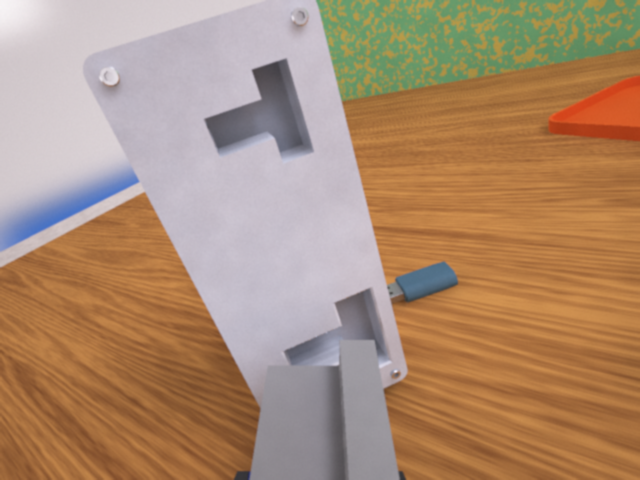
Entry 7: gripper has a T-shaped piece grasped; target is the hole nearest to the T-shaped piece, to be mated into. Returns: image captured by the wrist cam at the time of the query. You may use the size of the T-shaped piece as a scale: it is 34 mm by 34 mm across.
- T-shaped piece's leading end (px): (319, 379)
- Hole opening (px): (336, 347)
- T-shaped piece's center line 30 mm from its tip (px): (319, 468)
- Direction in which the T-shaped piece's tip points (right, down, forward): [0.00, -0.46, 0.89]
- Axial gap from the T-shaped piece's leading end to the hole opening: 15 mm
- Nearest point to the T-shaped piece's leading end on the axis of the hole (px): (350, 374)
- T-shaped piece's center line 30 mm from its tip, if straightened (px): (351, 458)
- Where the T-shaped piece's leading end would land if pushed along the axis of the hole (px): (308, 350)
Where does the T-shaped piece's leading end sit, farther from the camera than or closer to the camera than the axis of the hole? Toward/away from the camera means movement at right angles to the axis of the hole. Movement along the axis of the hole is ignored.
Closer
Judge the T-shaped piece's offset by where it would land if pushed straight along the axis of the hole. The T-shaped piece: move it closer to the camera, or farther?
Farther
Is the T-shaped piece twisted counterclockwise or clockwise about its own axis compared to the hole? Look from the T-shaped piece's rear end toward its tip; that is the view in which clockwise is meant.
Clockwise
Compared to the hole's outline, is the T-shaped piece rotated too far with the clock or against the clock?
with
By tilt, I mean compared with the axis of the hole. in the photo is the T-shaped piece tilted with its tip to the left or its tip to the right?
right
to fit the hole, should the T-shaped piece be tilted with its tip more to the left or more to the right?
left
